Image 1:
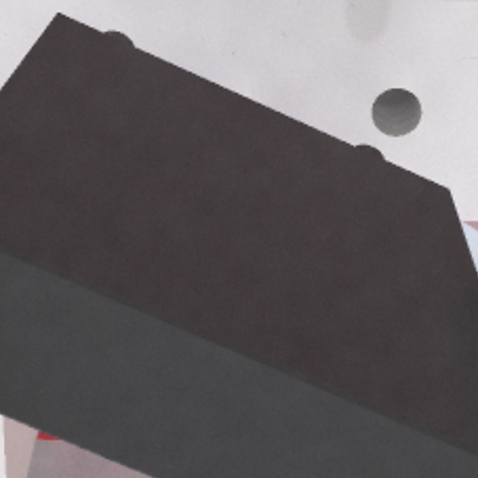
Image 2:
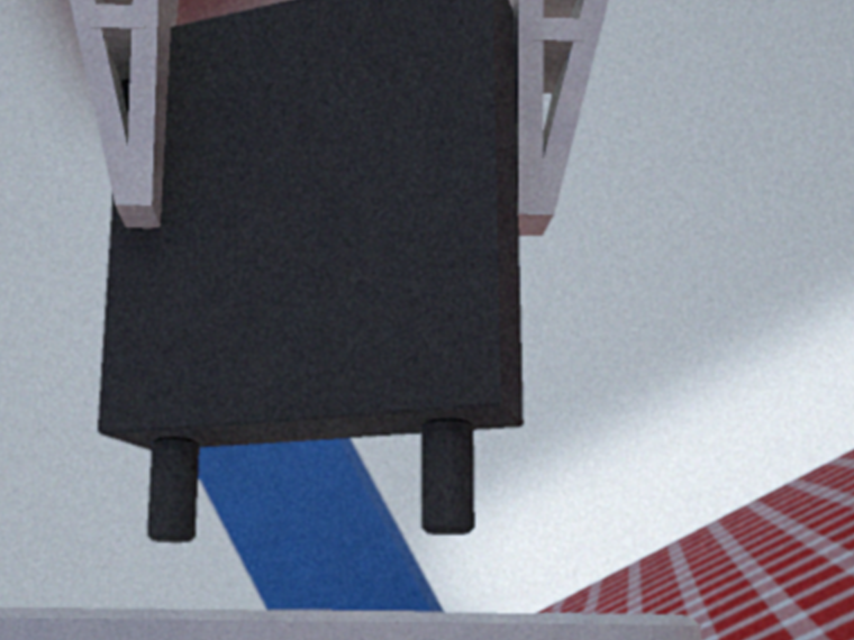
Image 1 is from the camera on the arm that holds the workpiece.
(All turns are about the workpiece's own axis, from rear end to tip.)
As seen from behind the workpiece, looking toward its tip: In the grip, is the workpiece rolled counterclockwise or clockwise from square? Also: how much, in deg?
Clockwise, 22.5°
